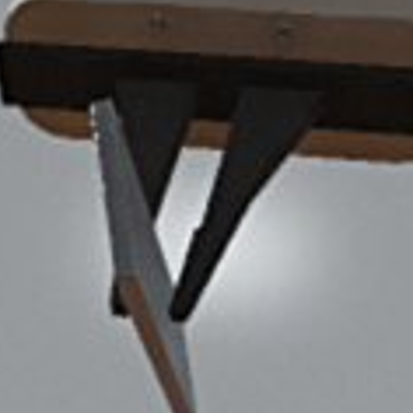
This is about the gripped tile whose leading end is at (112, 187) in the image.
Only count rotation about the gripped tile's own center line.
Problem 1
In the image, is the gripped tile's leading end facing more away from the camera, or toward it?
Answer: Toward
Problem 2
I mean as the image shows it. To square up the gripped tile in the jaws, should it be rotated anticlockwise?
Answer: No
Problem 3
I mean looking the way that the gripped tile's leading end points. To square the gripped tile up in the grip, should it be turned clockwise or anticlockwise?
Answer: Anticlockwise
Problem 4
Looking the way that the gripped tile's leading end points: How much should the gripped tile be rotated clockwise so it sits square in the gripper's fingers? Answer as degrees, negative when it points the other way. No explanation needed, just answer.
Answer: -18
